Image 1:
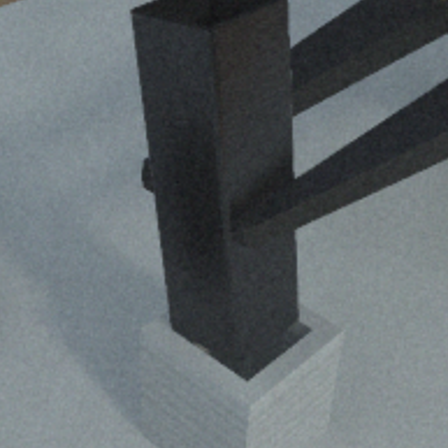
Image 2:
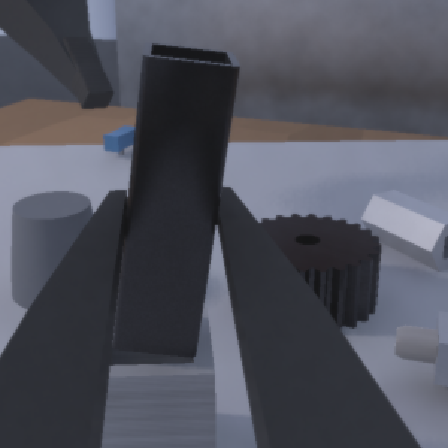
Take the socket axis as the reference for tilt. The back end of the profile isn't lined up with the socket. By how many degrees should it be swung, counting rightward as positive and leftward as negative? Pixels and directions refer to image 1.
+7°

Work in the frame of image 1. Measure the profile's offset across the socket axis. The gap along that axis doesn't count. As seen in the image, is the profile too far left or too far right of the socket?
Too far left

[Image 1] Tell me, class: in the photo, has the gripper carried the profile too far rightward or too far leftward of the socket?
It has carried it too far leftward.

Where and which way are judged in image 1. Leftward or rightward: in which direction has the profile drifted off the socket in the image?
Leftward

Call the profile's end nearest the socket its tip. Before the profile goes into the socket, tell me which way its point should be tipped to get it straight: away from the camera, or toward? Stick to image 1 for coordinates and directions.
Away

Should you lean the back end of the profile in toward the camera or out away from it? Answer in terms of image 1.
toward
